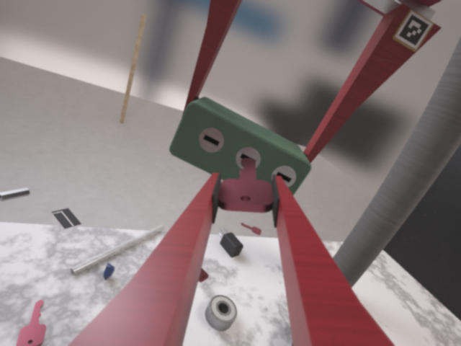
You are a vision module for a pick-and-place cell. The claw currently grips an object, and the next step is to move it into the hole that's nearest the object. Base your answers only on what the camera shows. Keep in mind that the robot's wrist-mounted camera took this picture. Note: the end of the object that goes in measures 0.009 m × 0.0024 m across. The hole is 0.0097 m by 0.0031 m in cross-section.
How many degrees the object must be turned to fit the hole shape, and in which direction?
25° clockwise
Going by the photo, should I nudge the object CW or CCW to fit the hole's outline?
Nudge it 25° CW.
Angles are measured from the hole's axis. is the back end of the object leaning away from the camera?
yes
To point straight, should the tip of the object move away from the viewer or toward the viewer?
away
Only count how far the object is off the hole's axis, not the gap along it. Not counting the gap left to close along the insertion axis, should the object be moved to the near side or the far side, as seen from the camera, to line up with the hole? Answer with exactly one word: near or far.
far
